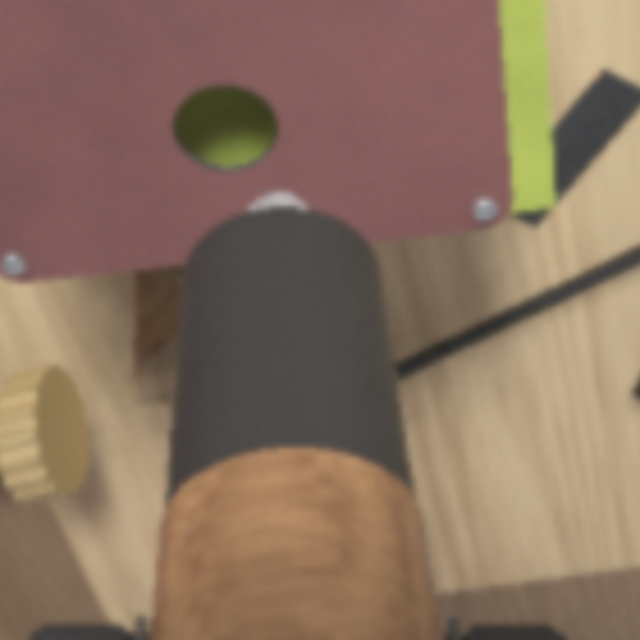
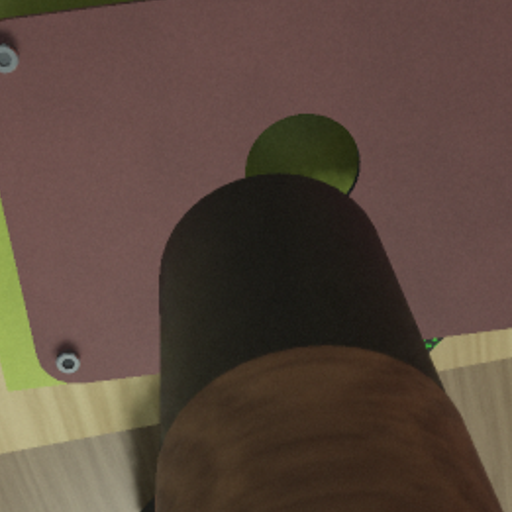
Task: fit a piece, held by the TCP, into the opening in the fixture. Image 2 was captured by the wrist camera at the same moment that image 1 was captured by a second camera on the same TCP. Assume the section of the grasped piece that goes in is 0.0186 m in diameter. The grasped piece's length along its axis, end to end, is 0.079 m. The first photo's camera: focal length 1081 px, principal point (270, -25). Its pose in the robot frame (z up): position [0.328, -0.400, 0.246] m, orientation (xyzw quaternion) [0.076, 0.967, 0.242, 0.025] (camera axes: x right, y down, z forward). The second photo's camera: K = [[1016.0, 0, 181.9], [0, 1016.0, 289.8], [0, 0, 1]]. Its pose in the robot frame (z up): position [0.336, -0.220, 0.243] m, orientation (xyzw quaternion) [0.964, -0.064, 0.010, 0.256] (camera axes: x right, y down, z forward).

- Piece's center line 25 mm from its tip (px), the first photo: (283, 331)
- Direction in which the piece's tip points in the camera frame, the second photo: [-0.02, -0.49, 0.87]
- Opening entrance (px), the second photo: (302, 168)
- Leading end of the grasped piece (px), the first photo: (278, 212)
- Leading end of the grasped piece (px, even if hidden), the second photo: (260, 225)
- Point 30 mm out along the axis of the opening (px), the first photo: (216, 245)
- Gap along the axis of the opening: 0.0220 m
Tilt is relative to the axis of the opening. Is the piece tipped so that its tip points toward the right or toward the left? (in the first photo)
Its tip points toward the left.
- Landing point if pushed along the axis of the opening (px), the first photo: (279, 130)
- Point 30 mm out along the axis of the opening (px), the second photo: (336, 253)
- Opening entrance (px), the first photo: (225, 128)
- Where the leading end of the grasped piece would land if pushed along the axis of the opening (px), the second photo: (244, 165)
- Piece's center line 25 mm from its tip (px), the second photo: (279, 313)
